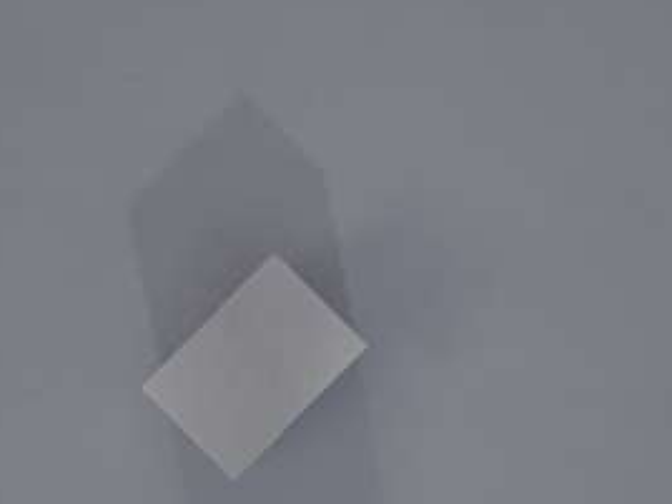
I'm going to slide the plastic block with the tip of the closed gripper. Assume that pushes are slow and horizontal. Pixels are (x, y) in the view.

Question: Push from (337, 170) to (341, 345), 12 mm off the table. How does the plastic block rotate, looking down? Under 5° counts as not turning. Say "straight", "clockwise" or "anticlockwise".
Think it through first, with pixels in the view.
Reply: In the view, it goes mostly down.
The center of mass is at (258, 368).
The push's line passes right of the center of mass.
Pushing down, right of the center of mass, turns it clockwise.
Answer: clockwise
